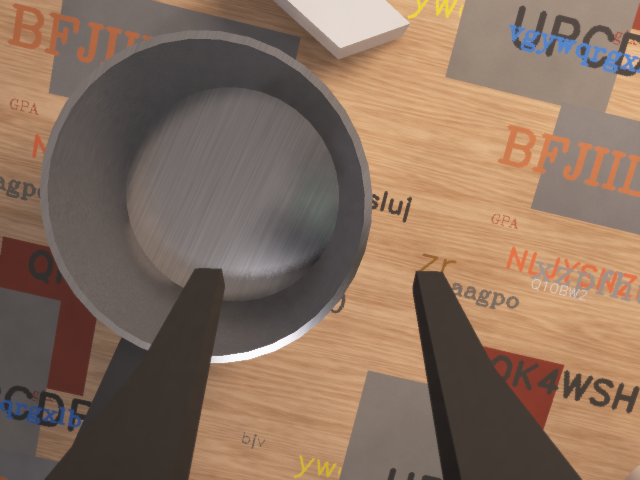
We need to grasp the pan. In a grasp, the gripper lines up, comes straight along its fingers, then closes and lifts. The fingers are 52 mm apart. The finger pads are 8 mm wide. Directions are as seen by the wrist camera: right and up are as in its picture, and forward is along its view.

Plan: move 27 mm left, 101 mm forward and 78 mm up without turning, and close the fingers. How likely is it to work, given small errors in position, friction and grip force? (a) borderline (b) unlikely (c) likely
b

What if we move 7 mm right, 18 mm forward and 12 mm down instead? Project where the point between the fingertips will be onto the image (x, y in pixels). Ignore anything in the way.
(339, 311)

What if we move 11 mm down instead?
(318, 319)
